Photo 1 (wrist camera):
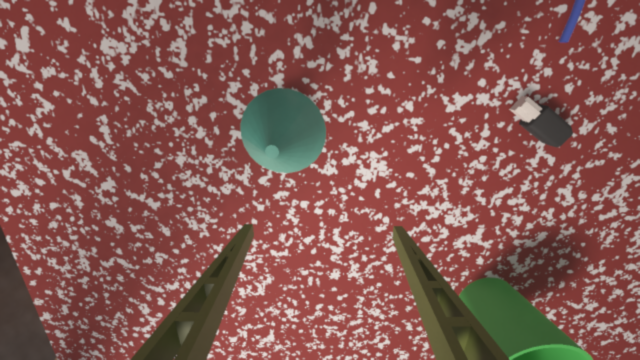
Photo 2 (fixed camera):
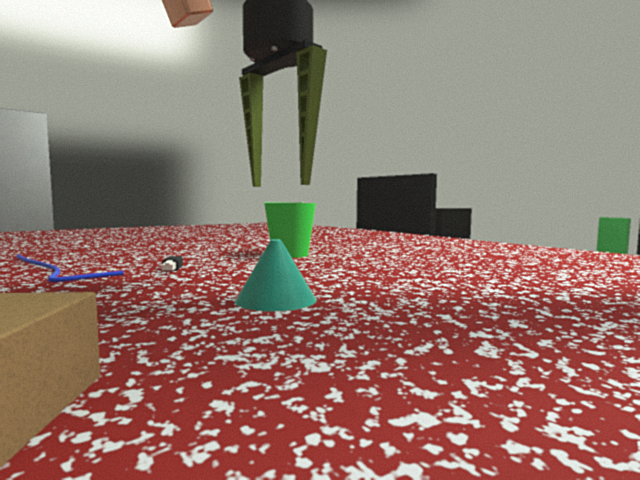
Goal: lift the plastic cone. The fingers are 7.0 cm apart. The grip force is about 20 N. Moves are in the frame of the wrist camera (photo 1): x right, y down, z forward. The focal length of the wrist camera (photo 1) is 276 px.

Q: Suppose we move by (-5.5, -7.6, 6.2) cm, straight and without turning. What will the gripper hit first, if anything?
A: The plastic cone

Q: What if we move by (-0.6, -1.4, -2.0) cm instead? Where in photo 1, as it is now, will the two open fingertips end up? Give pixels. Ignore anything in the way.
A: (228, 205) and (391, 207)

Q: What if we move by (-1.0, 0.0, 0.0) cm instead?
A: (233, 229) and (372, 231)

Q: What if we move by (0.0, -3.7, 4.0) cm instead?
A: (268, 161) and (376, 163)

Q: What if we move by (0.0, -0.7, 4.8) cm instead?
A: (270, 206) and (374, 207)

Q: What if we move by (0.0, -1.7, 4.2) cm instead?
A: (268, 192) and (375, 193)

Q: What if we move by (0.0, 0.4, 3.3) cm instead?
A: (266, 226) and (378, 227)

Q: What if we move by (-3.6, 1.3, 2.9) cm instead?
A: (204, 242) and (320, 244)

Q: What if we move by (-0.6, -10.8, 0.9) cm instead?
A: (246, 24) and (377, 25)
